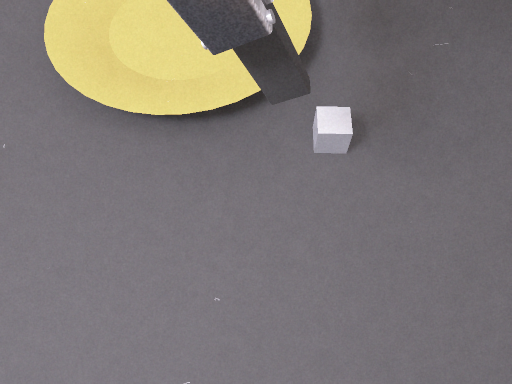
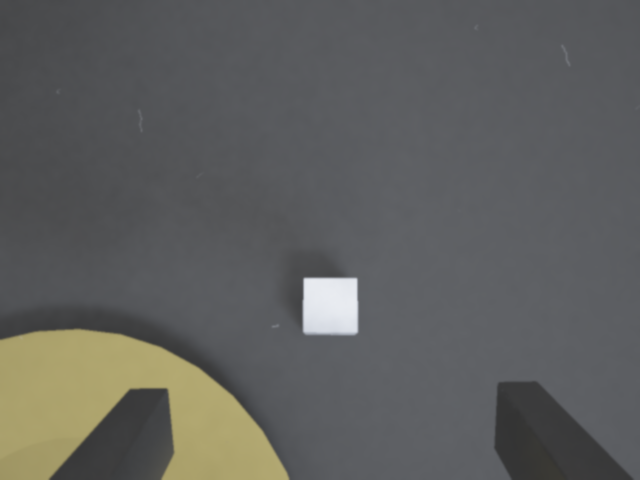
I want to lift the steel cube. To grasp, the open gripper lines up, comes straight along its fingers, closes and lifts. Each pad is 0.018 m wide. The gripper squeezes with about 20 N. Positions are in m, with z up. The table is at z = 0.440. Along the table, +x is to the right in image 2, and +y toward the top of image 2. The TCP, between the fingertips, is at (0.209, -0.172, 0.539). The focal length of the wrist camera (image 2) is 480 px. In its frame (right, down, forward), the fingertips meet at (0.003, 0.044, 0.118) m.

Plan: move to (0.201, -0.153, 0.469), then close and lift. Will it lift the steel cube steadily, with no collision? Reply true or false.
false

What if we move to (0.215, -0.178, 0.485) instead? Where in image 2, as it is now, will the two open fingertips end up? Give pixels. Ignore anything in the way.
(237, 419) and (464, 415)

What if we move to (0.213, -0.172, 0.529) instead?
(197, 416) and (496, 411)
